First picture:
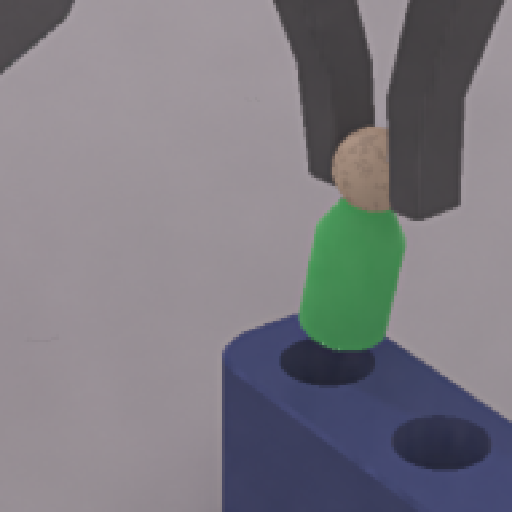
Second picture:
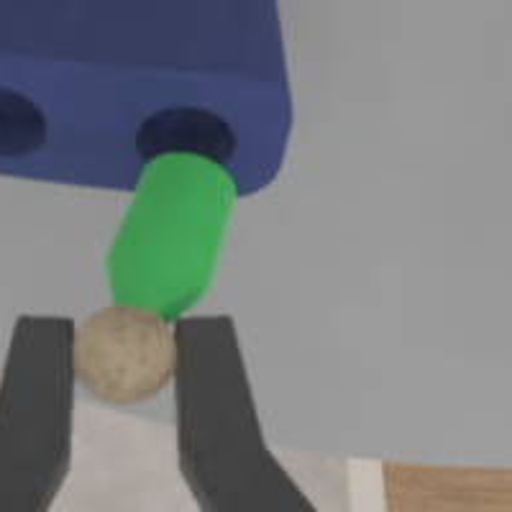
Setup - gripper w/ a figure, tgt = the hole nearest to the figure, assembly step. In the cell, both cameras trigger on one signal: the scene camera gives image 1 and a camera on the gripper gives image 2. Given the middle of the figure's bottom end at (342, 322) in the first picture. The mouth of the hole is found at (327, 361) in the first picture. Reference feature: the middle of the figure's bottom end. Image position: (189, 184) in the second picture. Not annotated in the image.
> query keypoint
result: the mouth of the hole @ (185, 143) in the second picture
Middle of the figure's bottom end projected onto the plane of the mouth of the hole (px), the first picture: (341, 350)
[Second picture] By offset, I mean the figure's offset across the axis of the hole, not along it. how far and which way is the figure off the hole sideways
1 mm right
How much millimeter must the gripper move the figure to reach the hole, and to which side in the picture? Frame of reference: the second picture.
1 mm to the left
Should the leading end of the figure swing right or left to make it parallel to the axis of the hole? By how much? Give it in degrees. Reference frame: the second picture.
Left, 12°
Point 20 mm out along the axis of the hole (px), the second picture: (178, 247)
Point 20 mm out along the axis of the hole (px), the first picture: (330, 249)
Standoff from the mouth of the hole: 5 mm
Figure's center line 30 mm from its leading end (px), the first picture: (374, 172)
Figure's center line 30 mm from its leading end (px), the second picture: (125, 351)
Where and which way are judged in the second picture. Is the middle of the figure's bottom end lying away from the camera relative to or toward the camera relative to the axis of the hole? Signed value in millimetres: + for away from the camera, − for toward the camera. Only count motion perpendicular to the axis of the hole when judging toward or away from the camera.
4
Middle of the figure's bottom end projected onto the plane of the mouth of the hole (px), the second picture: (190, 160)
